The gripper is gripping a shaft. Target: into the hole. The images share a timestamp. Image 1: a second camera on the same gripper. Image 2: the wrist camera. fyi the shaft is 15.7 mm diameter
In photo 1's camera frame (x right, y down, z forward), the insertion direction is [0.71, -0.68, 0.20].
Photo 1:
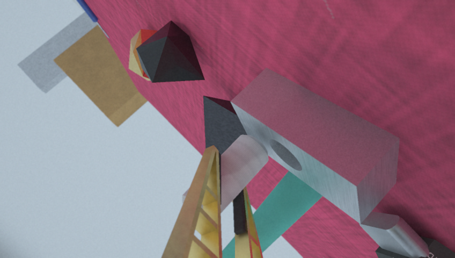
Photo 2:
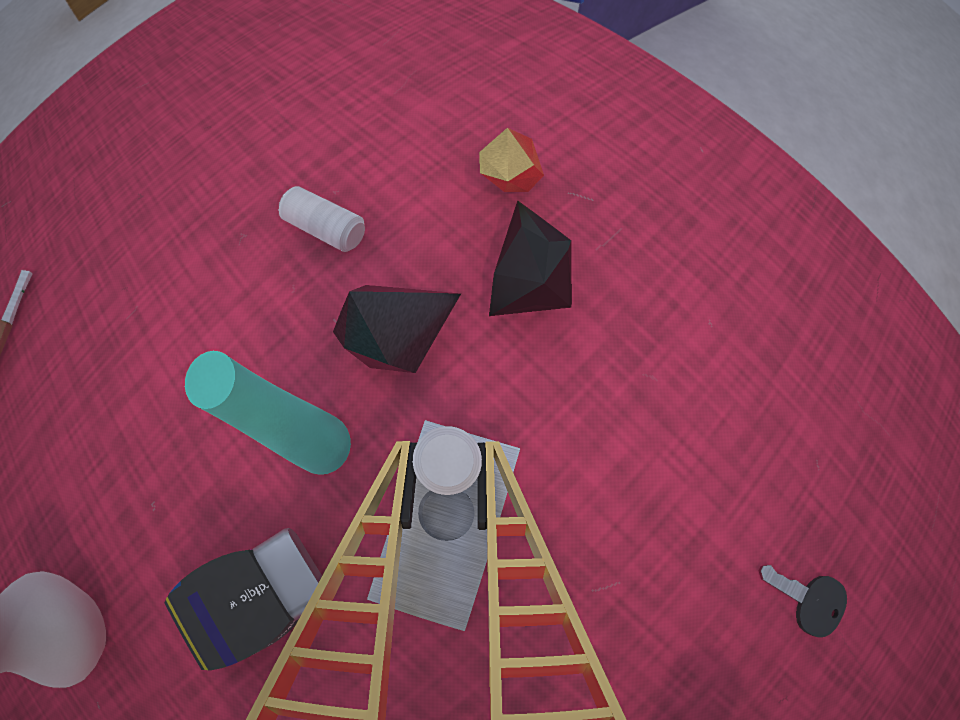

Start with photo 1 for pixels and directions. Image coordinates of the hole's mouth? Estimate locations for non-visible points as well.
(285, 155)

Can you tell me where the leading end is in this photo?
(256, 145)

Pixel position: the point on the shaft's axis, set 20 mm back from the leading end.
(224, 179)

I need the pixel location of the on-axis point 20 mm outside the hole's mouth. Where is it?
(249, 192)

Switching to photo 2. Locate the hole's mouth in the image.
(446, 513)

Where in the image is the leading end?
(446, 460)

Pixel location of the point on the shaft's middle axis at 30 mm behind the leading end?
(447, 460)

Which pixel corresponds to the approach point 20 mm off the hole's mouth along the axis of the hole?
(441, 511)

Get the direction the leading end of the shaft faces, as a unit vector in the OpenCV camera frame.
[-0.07, 0.20, 0.98]

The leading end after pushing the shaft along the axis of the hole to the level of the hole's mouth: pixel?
(447, 461)

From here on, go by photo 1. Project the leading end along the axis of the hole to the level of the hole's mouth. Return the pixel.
(260, 141)

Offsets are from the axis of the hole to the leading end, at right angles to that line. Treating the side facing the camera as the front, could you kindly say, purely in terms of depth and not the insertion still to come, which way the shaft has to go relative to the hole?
Toward the front

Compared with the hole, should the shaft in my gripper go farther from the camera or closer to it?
It should go closer to the camera.

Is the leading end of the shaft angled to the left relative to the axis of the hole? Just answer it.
yes

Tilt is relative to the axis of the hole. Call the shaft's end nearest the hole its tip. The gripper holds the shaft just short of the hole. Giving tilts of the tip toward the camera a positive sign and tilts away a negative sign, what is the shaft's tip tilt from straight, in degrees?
-8°

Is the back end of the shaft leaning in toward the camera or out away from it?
toward
